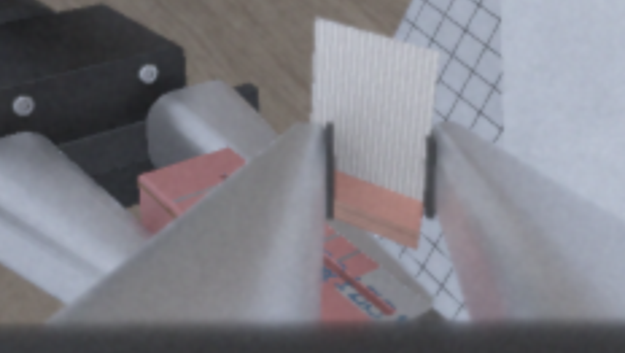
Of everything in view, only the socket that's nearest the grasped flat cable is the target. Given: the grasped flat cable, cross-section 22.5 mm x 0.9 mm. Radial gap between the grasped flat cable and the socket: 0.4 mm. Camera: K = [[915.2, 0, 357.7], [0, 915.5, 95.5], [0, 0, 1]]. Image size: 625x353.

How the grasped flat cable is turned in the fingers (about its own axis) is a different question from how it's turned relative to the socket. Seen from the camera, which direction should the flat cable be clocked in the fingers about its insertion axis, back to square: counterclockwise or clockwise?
counterclockwise
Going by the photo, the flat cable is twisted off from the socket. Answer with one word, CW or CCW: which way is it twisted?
CCW
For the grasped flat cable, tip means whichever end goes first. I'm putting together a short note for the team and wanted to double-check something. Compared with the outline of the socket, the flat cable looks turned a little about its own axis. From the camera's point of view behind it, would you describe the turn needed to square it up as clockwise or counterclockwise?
Clockwise
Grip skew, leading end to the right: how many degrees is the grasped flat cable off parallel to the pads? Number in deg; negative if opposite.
-3.2
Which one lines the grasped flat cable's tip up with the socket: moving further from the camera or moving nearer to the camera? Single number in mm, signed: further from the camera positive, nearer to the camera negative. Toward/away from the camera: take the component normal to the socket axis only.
-1.3
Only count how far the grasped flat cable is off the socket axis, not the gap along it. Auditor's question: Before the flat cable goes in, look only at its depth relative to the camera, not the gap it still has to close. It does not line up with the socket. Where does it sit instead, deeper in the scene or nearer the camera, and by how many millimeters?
Deeper in the scene, 1.3 mm
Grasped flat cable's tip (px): (361, 227)
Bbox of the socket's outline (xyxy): [307, 245, 395, 315]
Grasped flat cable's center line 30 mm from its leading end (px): (373, 76)
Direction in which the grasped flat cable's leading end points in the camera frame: [-0.06, 0.89, 0.45]
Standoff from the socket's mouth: 10.7 mm
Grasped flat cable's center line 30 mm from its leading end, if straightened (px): (373, 76)
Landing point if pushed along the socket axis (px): (357, 275)
